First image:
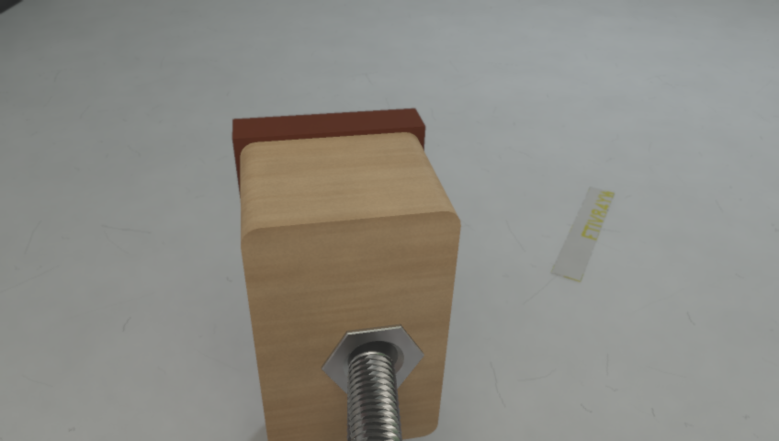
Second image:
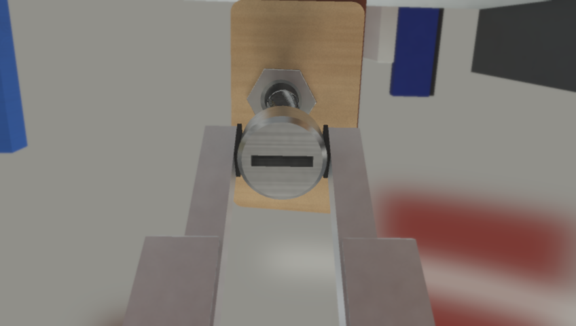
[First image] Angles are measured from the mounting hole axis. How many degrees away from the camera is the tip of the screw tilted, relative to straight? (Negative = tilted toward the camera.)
7°
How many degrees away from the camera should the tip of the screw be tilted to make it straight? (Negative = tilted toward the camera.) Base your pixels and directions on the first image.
-7°
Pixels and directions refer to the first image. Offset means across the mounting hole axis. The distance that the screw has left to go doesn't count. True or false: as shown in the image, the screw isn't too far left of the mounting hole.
False
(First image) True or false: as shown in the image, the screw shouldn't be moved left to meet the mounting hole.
True
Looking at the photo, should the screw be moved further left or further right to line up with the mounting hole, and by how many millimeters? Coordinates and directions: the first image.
Further right, 1.2 mm
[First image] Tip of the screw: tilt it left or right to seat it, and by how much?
Left by 7°
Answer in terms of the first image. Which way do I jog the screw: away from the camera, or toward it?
away
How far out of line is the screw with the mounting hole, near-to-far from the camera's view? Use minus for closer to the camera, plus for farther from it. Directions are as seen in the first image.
-1.9 mm
